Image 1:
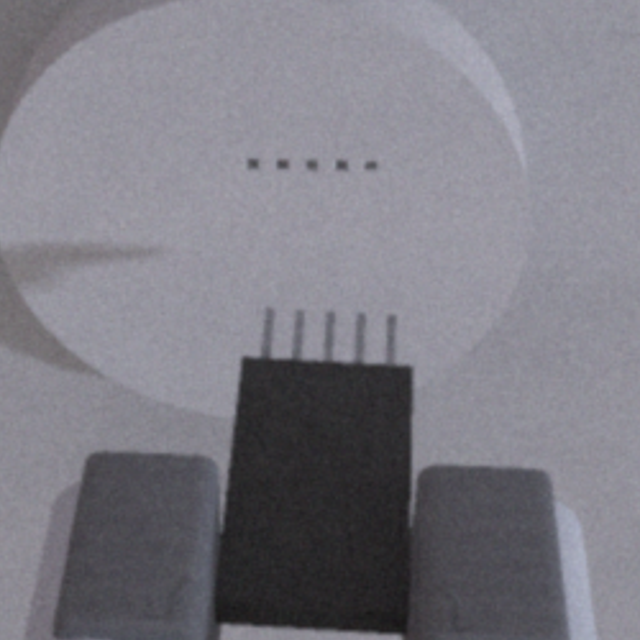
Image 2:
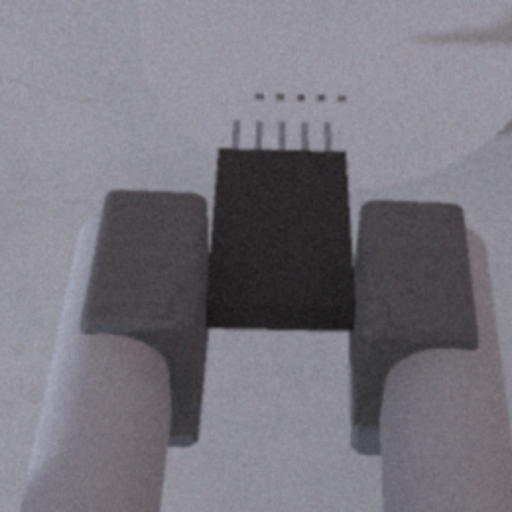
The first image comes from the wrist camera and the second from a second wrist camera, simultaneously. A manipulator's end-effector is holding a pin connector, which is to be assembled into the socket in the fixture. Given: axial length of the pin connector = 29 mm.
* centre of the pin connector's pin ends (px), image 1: [330, 314]
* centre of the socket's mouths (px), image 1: [311, 165]
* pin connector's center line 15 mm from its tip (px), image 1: [321, 458]
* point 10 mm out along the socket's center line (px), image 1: [307, 237]
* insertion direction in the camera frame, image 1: [0.03, -0.67, 0.74]
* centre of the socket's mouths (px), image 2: [301, 98]
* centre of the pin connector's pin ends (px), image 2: [282, 123]
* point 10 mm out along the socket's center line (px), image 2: [299, 156]
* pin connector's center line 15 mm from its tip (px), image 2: [281, 214]
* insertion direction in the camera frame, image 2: [0.03, -0.68, 0.73]
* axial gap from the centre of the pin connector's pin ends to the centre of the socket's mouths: 11.6 mm
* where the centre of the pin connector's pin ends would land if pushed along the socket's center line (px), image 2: [285, 56]
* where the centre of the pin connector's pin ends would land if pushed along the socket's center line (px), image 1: [333, 228]
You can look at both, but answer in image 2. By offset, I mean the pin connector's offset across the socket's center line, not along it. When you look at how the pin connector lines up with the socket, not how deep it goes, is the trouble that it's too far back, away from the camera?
No
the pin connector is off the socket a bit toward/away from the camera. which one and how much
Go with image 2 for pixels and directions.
toward, 6.7 mm
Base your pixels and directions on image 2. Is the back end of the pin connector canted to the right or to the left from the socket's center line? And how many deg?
1.3° right
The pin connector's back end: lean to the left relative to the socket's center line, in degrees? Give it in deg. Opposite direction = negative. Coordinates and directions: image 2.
-1.3
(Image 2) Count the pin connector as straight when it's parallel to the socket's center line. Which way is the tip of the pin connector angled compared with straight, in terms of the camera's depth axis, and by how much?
Away from the camera, 6.2°
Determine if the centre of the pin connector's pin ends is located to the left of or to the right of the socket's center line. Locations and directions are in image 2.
left
